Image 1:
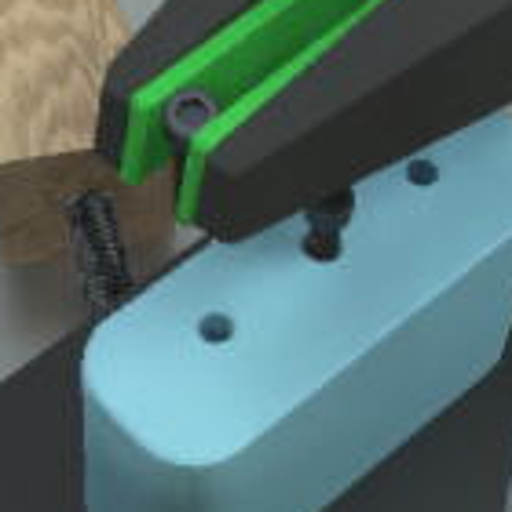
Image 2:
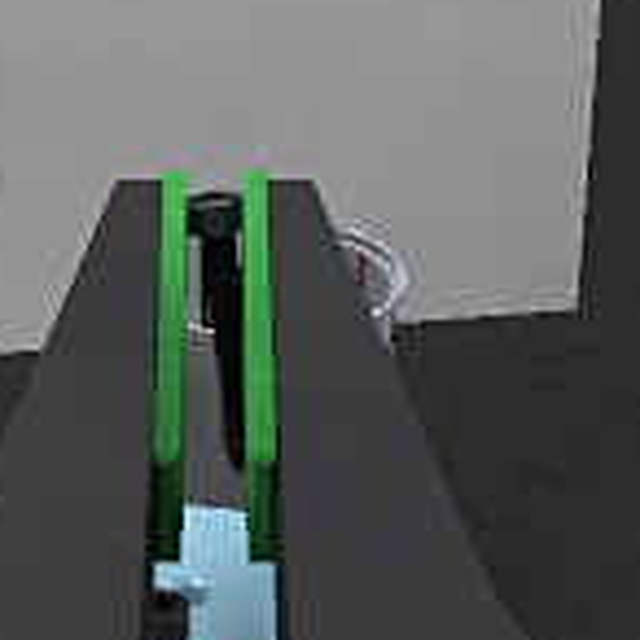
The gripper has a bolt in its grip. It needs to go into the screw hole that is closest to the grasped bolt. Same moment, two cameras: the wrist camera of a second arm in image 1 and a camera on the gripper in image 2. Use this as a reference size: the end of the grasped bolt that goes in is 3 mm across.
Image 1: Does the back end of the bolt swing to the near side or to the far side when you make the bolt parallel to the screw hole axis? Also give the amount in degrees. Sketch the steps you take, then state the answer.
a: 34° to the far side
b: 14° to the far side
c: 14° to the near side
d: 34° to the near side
If it were straight, the bolt would be seen about 35° from end-on
It's seen about 21° from end-on
Its back end leans 35 - 21 = 14° to the near side, so its tip points to the far side
Answer: b

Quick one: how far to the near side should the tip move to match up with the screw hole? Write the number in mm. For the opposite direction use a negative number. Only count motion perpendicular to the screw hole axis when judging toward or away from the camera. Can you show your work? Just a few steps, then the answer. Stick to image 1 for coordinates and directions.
Image 1: tip at [191, 212], screw hole at [215, 325]
Image 2: tip at [248, 465], screw hole at [189, 592]
Let g be the gap along the axis, d the offset away from image 1's camera, and s the offset to the right in image 1
s ≈ -2.9 mm
In image 1 it looks 9.7 mm out along the axis: 0.52 g + 0.86 d + 0.01 s = 9.7
In image 2 it looks 9.5 mm out along the axis: 0.83 g - 0.46 d - 0.33 s = 9.5
Solving: g = 12.4 mm, d = 3.8 mm
Answer: +3.8
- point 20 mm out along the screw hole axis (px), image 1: [225, 202]
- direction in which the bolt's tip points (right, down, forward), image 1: [-0.02, 0.33, 0.94]
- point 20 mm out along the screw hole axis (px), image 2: [186, 369]
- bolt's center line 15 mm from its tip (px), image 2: [222, 277]
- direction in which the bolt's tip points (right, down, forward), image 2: [0.13, 0.97, 0.21]
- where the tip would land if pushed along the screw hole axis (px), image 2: [247, 602]
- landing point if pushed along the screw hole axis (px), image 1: [186, 287]
